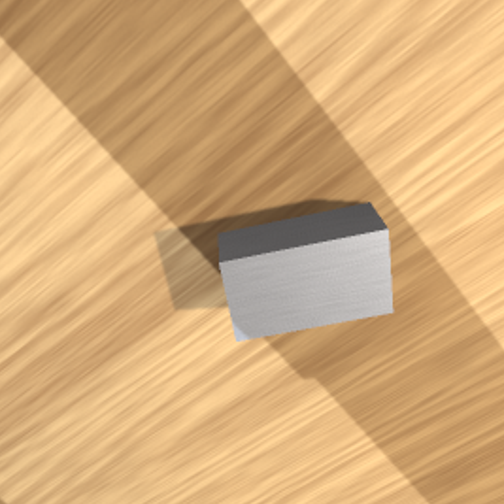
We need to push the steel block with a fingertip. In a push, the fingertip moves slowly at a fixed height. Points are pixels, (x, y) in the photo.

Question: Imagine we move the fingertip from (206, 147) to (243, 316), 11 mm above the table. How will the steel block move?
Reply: It slides, and turns counterclockwise by about 50° (seen from above).
